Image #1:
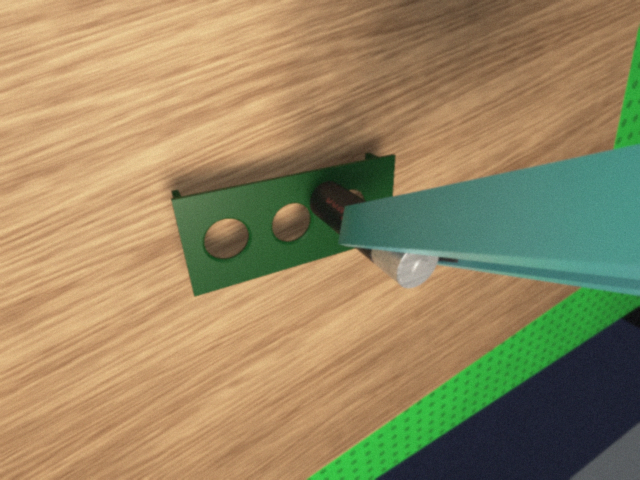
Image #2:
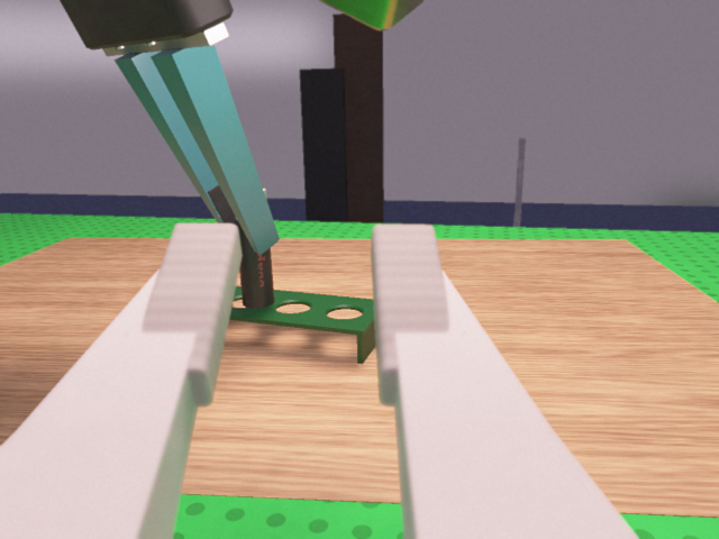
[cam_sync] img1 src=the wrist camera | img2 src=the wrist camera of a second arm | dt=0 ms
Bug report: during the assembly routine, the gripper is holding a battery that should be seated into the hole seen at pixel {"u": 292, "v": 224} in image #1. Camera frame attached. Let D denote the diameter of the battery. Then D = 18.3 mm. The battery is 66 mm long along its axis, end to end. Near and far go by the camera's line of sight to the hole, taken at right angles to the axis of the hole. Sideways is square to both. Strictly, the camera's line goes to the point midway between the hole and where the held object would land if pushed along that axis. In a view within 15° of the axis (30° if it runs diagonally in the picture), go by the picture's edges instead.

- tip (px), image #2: [258, 303]

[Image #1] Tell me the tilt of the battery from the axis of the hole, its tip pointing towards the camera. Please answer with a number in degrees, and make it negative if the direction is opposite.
+1

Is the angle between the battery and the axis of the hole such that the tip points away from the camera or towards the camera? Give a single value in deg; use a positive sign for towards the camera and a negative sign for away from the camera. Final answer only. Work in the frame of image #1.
+1
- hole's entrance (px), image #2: [293, 306]
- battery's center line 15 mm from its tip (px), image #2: [256, 278]

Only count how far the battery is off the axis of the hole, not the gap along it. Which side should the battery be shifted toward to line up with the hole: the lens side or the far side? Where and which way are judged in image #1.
the lens side

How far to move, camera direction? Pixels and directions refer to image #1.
3 mm toward the camera.
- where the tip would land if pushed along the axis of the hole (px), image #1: [322, 196]
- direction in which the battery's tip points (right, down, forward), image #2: [0.03, 0.96, 0.27]
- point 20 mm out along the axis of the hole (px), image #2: [291, 273]

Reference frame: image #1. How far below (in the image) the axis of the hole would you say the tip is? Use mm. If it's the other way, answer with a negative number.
-19

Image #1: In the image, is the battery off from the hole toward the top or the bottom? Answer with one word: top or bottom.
top
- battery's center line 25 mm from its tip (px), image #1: [355, 220]
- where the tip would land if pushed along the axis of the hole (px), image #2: [259, 309]
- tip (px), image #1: [326, 199]
